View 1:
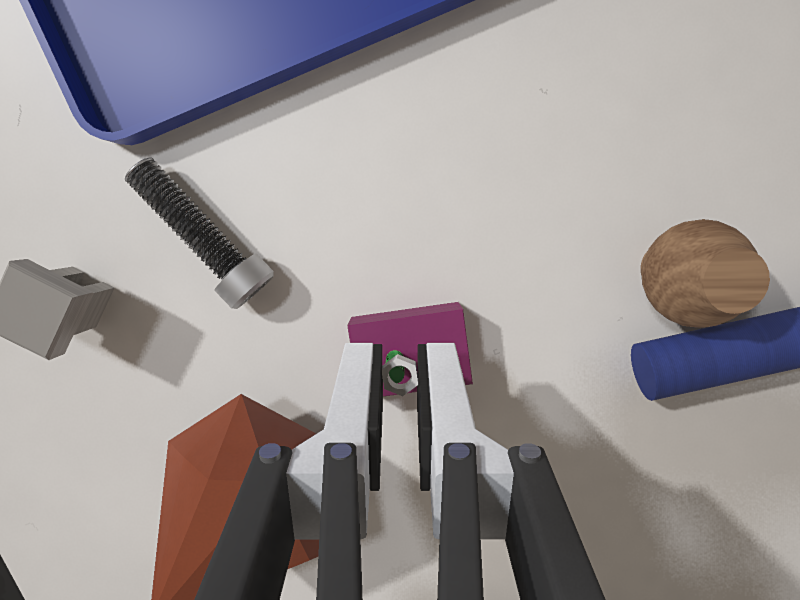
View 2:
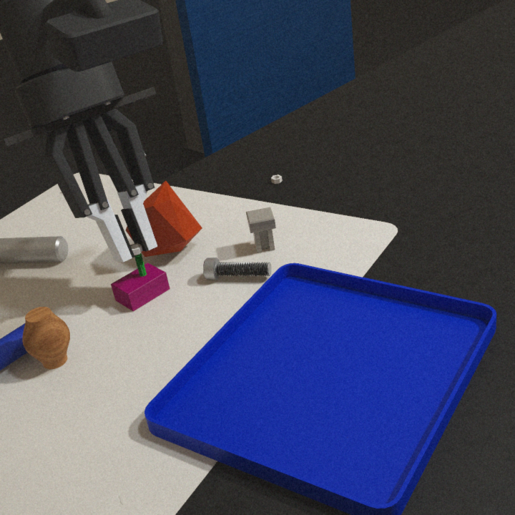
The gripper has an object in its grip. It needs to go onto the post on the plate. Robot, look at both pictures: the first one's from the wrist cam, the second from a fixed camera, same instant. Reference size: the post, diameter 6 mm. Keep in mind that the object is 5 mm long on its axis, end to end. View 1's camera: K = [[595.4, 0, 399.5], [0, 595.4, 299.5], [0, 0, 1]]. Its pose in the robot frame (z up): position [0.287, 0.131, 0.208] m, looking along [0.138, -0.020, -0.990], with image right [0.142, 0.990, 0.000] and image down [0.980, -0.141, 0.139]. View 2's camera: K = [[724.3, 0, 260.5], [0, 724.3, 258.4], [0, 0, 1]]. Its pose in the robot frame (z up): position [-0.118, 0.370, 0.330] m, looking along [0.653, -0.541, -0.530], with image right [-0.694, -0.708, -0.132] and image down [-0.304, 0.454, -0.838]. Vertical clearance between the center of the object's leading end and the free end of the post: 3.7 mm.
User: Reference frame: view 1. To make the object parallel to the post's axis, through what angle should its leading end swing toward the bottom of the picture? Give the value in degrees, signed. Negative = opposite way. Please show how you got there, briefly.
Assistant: Leading end at [400, 372]
10 mm back along its center line: [399, 382]
If it were straight, that would be at [400, 382]
The difference has a component of 0.1 px toward the top of the picture
At about 3.58 px/mm, that's 0.1 / 3.58 = 0.0 mm
Its rear end leans asin(0.0 / 10) = 0° that way
Answer: 0
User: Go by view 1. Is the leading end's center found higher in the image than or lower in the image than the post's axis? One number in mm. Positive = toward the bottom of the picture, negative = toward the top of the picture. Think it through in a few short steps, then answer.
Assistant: Leading end at [400, 372], post at [394, 374]
Gap along the axis ≈ 3.7 mm
Pushed straight on, it lands at [400, 369]
Its miss has a component of 5.3 px toward the top of the picture
Scale that way ≈ 3.3 px/mm
Offset = 5.3 / 3.3 = 1.6 mm
Answer: -1.6
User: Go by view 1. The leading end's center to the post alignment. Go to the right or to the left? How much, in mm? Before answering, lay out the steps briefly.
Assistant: Leading end at [400, 372], post at [394, 374]
Gap along the axis ≈ 3.7 mm
Pushed straight on, it lands at [400, 369]
Its miss has a component of 6.0 px to the right
Scale that way ≈ 3.4 px/mm
Offset = 6.0 / 3.4 = 1.8 mm
Answer: left, 1.8 mm
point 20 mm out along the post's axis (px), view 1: [393, 394]
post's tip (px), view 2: [137, 254]
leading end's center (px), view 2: [135, 252]
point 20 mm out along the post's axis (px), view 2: [132, 233]
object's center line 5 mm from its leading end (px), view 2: [134, 246]
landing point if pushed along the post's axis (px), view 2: [136, 256]
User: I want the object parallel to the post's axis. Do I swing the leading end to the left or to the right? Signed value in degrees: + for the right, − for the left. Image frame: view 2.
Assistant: 2
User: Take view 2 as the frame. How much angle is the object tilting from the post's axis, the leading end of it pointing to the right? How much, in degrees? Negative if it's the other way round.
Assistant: -2
